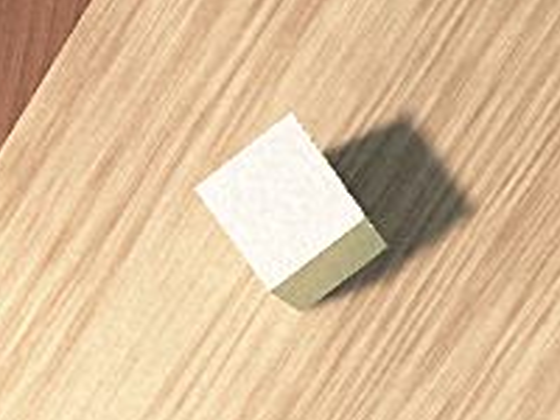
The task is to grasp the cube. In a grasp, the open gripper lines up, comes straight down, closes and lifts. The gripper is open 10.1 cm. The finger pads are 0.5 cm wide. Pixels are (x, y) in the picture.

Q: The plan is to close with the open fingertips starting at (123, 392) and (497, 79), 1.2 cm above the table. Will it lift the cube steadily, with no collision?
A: Yes.
